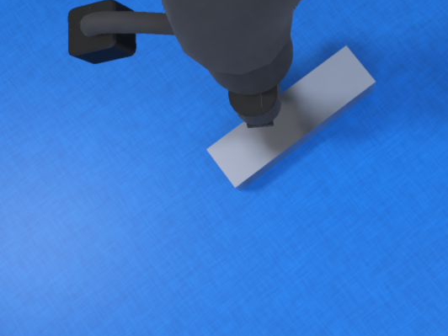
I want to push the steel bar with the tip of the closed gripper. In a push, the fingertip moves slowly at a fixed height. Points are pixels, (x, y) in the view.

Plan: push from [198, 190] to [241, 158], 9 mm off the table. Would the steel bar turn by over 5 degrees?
No.
